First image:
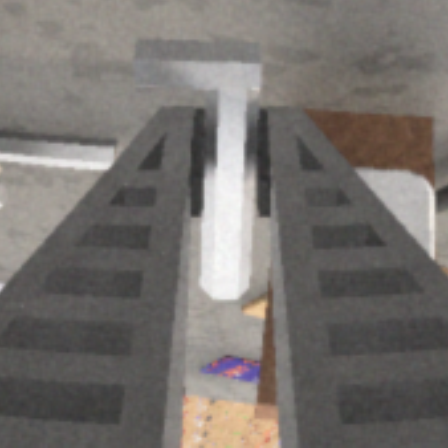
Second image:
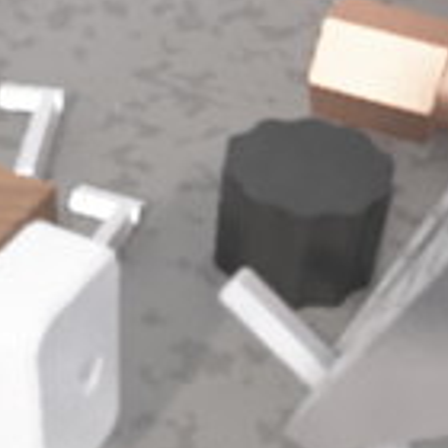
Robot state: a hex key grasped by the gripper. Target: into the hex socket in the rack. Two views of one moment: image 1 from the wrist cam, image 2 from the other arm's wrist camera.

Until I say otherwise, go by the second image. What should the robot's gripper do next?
Tilt the hex key's tail end 22 degrees toward the top of the picture and 26 degrees toward the viewer, pivoting on its leading end. Turn it 6 degrees clockwise, as seen from its tail end. Move the hex key 19.2 mm toward the bottom of the picture and 6.0 mm toward the viewer. Then push it straight in.
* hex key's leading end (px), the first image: (224, 288)
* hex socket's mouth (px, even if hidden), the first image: (351, 268)
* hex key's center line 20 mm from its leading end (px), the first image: (229, 159)
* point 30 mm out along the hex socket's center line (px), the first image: (380, 179)
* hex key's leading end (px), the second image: (231, 282)
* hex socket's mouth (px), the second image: (87, 376)
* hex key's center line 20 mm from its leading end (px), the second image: (331, 380)
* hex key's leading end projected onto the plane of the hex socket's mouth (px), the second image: (151, 252)
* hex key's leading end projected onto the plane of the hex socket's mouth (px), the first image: (224, 317)
